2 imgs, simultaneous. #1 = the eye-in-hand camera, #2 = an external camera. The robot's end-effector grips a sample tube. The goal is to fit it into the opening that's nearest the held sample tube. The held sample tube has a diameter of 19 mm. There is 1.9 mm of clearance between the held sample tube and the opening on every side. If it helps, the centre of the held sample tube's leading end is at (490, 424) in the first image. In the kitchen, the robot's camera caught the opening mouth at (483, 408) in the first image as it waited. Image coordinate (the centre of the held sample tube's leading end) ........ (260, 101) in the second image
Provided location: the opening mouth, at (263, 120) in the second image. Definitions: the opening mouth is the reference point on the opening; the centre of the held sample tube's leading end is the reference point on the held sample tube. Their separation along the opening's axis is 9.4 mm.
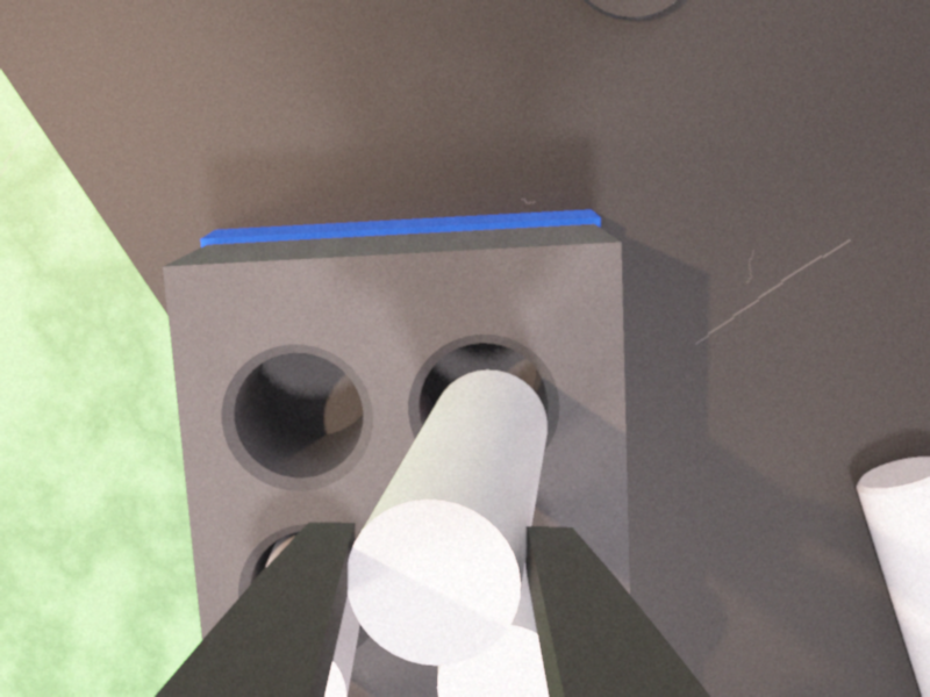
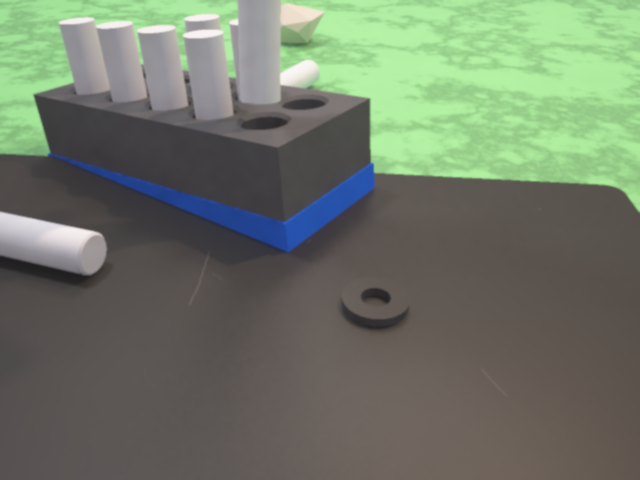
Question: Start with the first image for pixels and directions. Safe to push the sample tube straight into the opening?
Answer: No. Tilt the sample tube's rear end 7 degrees right, pivoting on its tip. Then push it straight in.
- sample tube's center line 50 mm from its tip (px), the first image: (453, 525)
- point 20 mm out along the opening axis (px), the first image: (487, 439)
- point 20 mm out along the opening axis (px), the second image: (259, 79)
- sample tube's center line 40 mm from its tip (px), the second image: (259, 11)
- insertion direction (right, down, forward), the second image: [0.05, 0.86, 0.50]
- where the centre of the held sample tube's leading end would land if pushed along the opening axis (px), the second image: (262, 121)
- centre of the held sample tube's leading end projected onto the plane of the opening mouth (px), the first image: (488, 410)
